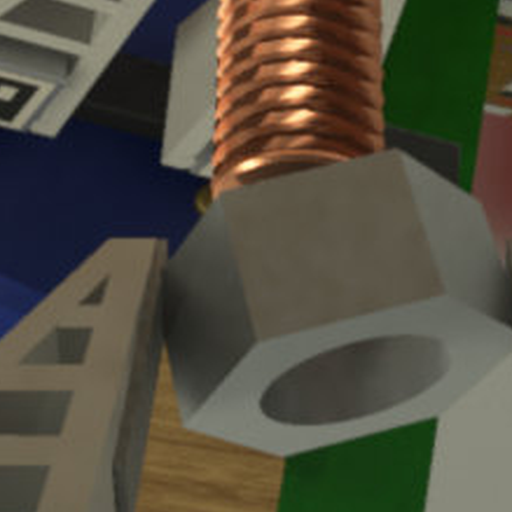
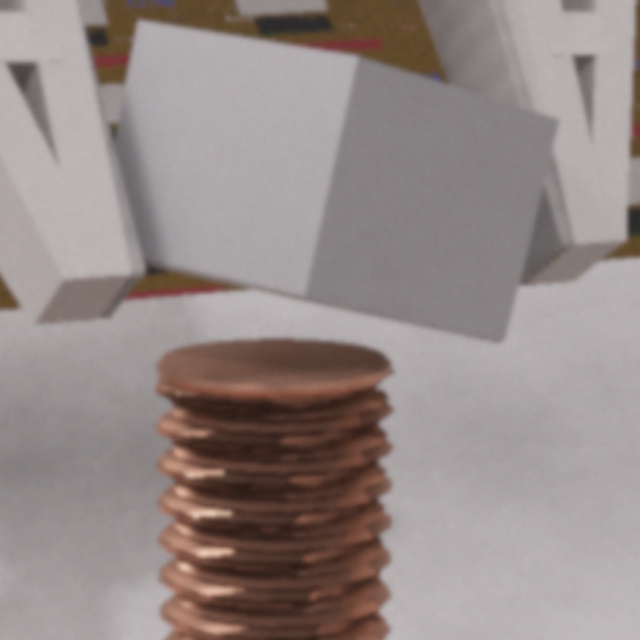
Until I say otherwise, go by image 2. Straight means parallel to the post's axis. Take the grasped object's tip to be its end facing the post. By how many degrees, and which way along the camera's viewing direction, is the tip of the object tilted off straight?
7° toward the camera
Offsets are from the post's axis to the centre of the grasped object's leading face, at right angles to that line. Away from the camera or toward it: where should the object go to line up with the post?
Toward it
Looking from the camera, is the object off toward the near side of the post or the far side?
Far side
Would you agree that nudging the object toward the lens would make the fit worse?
No
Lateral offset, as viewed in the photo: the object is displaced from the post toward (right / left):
Right
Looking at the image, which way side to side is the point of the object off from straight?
Left
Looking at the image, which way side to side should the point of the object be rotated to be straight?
Right
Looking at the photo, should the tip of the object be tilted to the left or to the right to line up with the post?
To the right.
